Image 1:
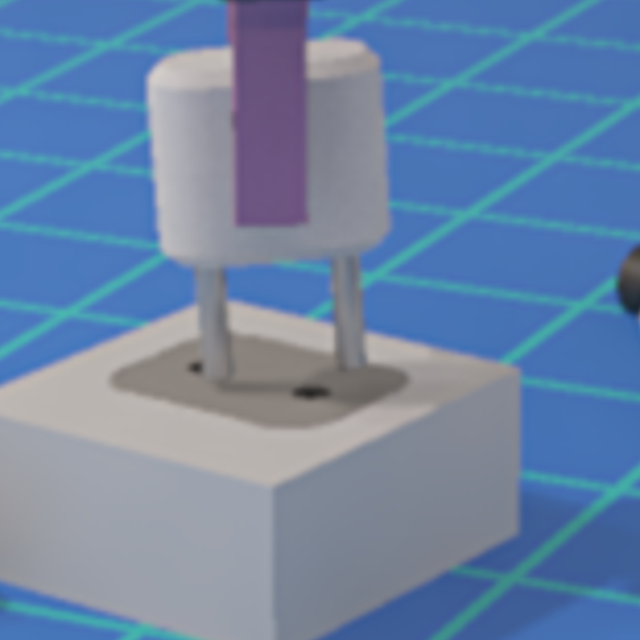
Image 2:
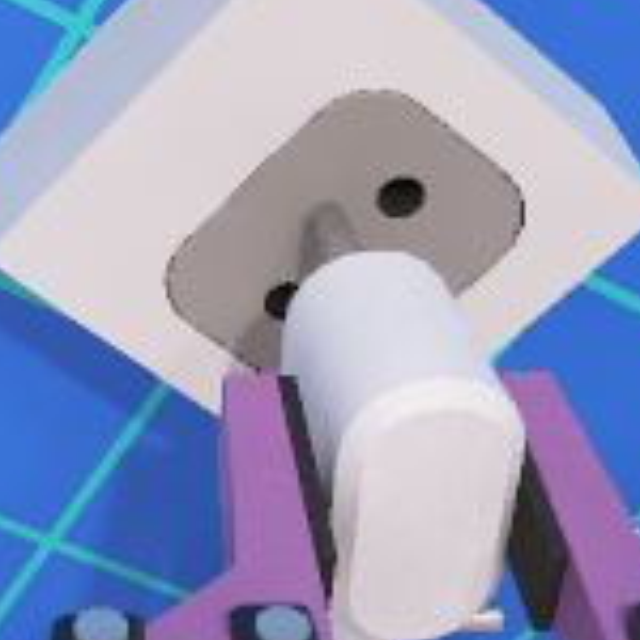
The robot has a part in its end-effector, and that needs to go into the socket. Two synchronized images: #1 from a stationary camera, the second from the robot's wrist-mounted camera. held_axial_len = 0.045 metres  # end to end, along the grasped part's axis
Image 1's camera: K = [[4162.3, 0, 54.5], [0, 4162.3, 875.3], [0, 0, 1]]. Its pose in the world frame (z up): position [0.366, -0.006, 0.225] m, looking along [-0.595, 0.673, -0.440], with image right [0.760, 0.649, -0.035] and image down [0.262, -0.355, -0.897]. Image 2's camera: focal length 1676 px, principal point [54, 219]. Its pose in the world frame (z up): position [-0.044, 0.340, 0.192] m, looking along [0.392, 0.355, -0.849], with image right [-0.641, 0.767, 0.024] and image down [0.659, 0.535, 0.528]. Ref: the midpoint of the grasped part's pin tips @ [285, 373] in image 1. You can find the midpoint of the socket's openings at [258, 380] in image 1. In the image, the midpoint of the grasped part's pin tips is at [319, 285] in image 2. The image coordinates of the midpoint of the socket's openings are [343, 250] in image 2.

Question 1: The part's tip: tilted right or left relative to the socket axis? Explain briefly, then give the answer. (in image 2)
Tip at [319, 285]
30 mm back along its center line: [385, 434]
If it were straight, that would be at [364, 448]
The difference has a component of 23.7 px right
At about 9.76 px/mm, that's 23.7 / 9.76 = 2.4 mm
Its back end leans asin(2.4 / 30) = 5° that way, so its tip points left
=> left

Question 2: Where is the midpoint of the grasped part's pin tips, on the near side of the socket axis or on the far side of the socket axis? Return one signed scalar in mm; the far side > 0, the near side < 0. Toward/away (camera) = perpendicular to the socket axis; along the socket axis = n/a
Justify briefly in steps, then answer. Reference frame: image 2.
Image 2: tip at [319, 285], socket at [343, 250]
Image 1: tip at [285, 373], socket at [258, 380]
Let g be the gap along the axis, d the offset away from image 2's camera, and s the offset to the right in image 2
s ≈ -3.9 mm
In image 2 it looks 3.2 mm out along the axis: 0.57 g + 0.82 d + 0.01 s = 3.2
In image 1 it looks 0.9 mm out along the axis: 0.94 g + 0.11 d + 0.31 s = 0.9
Solving: g = 1.9 mm, d = 2.6 mm
=> 2.6

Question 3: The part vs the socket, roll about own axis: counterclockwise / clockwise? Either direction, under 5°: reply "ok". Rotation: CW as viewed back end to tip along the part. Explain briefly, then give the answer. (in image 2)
Across its tip, its midline runs from [302, 286] to [336, 285]
Matched to the socket, that would run from [306, 276] to [331, 294]
So it's rolled about 39° counterclockwise
=> counterclockwise

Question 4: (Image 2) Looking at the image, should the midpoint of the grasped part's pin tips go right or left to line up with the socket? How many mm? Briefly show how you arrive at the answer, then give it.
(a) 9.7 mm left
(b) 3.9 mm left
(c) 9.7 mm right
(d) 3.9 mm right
Tip at [319, 285], socket at [343, 250]
Gap along the axis ≈ 1.9 mm
Pushed straight in, it lands at [316, 276]
Its miss has a component of 32.7 px left
Scale that way ≈ 8.47 px/mm
Offset = 32.7 / 8.47 = 3.9 mm
=> d
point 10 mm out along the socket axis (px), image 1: [257, 313]
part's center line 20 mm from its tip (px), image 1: [275, 235]
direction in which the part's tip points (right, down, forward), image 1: [0.09, 0.92, 0.38]
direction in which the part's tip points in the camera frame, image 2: [-0.09, -0.48, 0.87]
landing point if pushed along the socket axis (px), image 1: [285, 386]

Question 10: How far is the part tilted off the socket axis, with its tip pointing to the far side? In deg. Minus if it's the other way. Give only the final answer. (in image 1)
-4

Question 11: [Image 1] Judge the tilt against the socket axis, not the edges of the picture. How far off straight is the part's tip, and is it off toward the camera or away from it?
4°, toward the camera
